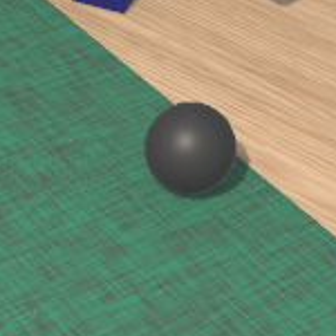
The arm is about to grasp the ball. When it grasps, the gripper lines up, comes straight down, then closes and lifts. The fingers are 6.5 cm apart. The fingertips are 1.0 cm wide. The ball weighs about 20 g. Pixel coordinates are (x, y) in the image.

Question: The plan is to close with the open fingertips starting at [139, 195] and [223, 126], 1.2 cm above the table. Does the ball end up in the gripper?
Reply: Yes.
